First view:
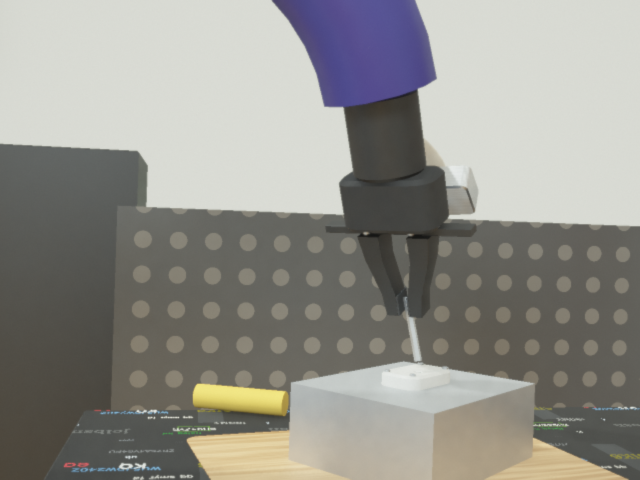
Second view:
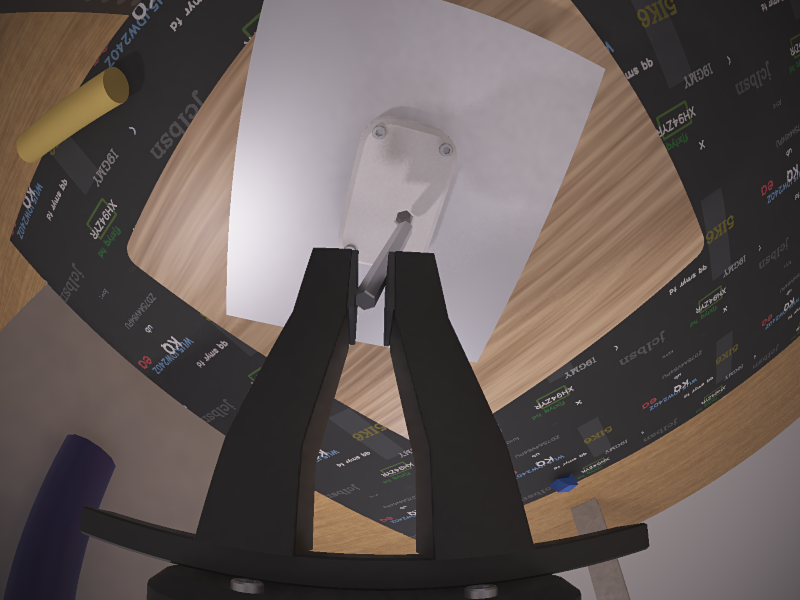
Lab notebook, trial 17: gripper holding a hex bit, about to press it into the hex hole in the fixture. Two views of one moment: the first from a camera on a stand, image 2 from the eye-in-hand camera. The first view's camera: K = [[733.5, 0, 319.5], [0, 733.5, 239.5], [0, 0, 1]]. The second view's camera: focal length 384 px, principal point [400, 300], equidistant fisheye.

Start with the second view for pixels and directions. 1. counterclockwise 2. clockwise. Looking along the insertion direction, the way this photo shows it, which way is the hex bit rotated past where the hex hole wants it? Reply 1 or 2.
1
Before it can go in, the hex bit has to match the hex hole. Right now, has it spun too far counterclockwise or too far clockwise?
counterclockwise
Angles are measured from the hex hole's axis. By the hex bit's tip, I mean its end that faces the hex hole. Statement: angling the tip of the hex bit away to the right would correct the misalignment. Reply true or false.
false
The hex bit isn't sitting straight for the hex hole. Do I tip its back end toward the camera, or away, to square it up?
Away
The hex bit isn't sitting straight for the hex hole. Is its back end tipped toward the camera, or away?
Toward
